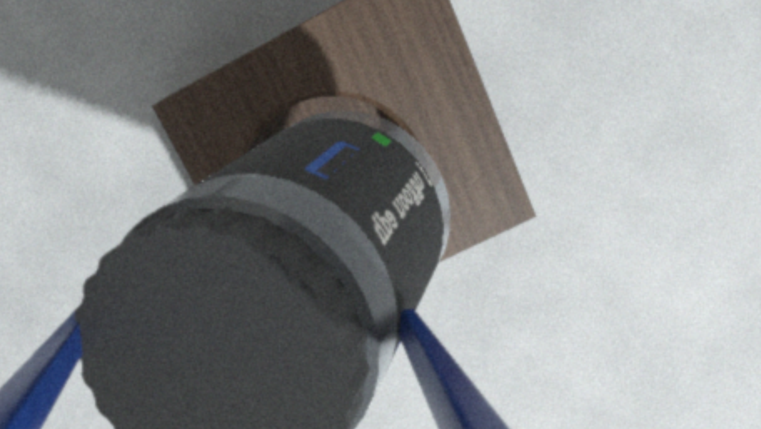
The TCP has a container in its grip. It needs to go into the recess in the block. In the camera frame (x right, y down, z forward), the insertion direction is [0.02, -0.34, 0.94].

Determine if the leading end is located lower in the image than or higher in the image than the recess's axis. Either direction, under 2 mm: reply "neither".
Higher
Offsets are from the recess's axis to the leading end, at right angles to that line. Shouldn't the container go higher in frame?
No
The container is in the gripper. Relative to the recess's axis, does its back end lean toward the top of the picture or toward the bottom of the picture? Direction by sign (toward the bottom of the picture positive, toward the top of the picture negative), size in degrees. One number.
+6
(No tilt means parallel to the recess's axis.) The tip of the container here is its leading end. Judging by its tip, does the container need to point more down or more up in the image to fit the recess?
down
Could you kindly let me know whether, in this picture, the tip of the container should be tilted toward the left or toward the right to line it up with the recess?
The tip should be tilted toward the left.
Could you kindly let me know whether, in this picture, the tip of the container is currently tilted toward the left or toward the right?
The tip is tilted toward the right.
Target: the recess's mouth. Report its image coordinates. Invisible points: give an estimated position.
(330, 192)
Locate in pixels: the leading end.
(346, 213)
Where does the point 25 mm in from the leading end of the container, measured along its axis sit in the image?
(323, 239)
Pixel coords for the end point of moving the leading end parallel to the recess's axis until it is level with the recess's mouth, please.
(333, 184)
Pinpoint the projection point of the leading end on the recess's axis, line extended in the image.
(343, 223)
